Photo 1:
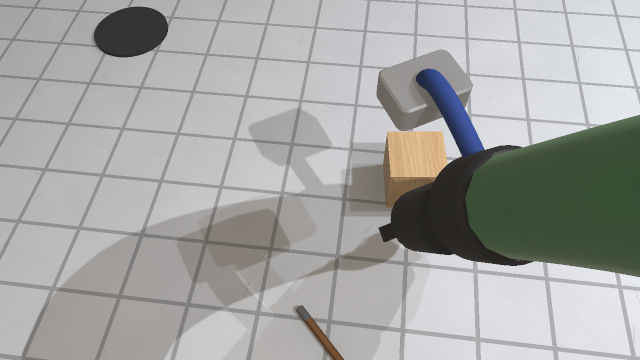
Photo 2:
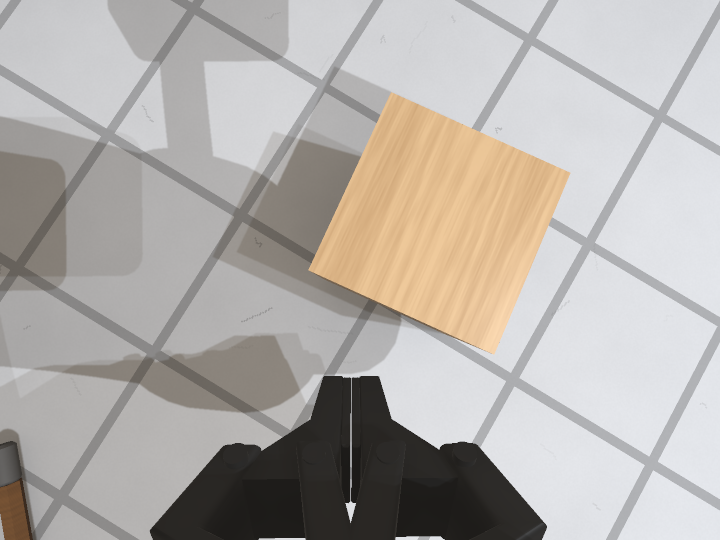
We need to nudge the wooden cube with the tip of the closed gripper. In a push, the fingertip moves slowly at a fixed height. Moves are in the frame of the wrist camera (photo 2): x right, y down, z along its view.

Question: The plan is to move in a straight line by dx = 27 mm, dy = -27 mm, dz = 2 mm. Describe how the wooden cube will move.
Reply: It slides, and turns counterclockwise by about 25° (seen from above).
